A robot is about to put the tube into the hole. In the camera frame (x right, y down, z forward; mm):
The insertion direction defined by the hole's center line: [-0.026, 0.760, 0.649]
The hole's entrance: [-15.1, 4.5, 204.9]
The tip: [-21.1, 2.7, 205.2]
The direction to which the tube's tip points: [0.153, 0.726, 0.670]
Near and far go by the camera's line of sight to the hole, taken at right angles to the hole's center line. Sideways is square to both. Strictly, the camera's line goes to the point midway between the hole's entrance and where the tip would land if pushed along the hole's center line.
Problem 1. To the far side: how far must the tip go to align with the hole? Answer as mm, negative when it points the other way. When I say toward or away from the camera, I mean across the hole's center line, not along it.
-1.9
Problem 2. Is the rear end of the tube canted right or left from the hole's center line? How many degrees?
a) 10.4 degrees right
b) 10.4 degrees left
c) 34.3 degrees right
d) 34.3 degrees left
b
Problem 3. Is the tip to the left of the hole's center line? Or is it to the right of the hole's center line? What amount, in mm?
5.8 mm left
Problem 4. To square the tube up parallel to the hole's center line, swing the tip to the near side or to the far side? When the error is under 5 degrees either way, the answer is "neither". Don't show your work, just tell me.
neither
